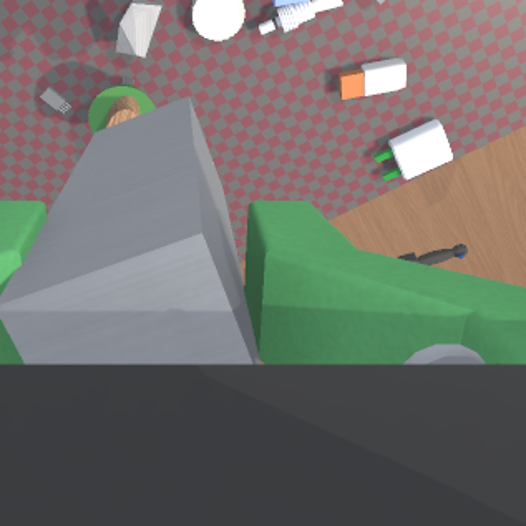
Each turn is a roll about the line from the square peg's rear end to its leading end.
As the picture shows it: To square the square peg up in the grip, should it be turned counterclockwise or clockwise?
clockwise
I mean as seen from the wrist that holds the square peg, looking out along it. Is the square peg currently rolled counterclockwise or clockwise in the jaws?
counterclockwise
